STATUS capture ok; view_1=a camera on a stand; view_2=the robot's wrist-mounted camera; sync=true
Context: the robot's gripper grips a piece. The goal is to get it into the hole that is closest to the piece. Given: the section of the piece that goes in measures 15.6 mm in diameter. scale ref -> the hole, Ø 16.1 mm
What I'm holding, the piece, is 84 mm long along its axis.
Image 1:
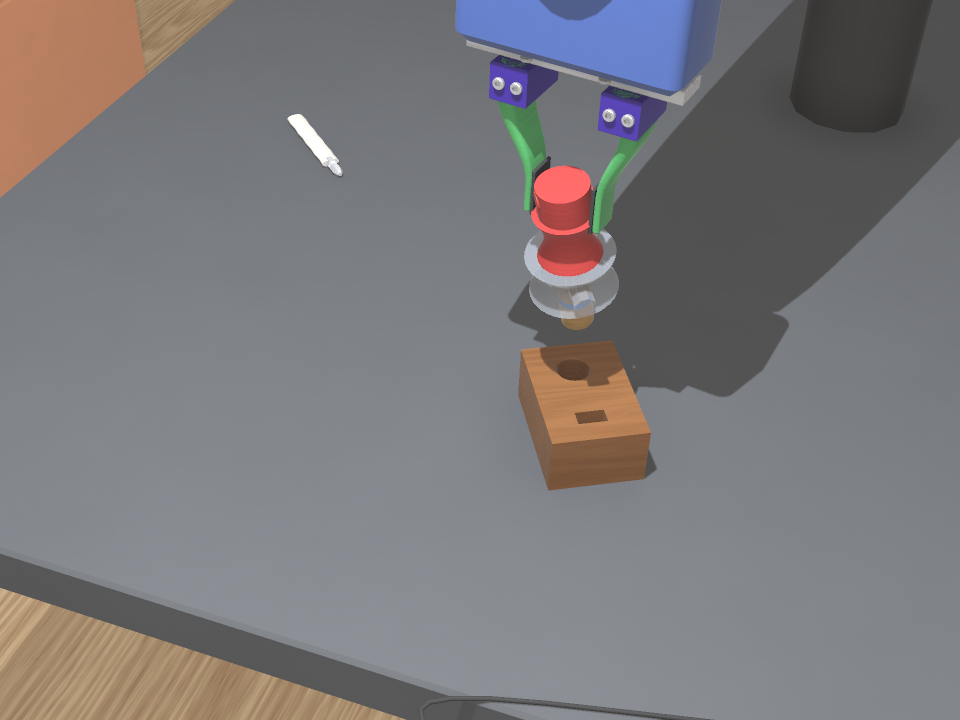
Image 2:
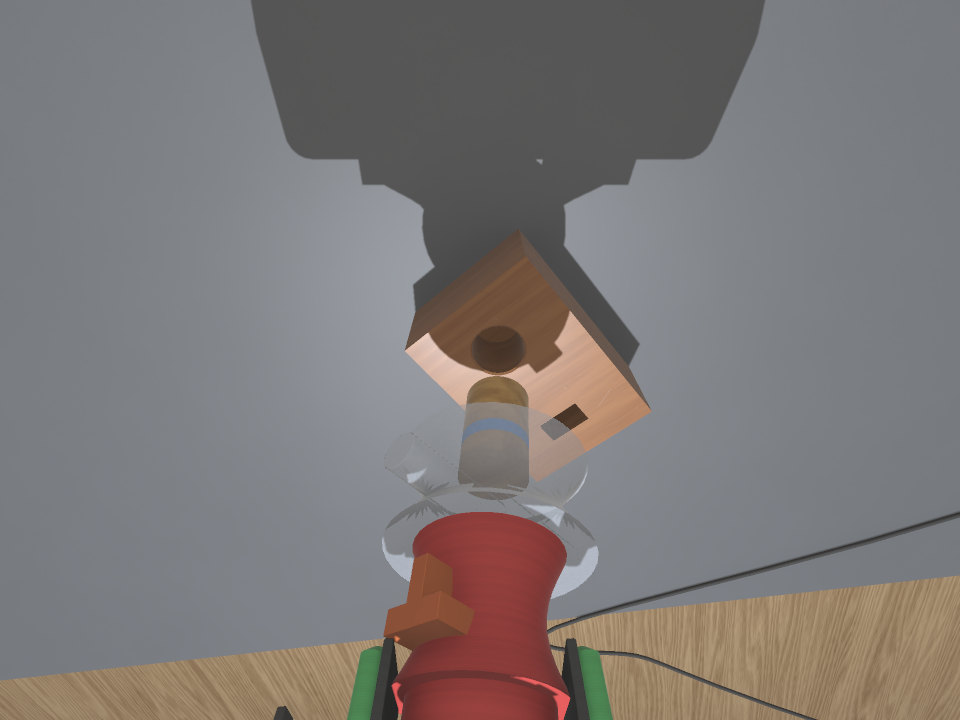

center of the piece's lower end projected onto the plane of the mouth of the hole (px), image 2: (494,345)
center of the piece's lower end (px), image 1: (577,318)
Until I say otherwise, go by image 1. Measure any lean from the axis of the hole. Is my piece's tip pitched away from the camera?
Yes.
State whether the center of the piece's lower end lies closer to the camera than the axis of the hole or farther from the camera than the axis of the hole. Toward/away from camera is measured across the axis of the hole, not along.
farther
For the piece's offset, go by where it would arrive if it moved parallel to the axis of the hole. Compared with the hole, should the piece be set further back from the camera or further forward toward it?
Further forward
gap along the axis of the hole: 29.6 mm
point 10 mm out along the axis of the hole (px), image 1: (574,353)
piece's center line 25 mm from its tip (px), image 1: (573,281)
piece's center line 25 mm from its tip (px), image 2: (493,478)
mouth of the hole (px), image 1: (573,369)
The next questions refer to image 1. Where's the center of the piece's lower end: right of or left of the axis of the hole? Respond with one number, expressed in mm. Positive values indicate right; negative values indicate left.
-0.3
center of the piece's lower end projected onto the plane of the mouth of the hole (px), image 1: (573,366)
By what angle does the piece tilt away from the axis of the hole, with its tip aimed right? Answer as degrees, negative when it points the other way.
8
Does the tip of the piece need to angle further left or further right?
Further left
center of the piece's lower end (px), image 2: (497,397)
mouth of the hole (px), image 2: (498,350)
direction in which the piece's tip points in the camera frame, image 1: [0.13, 0.65, 0.74]
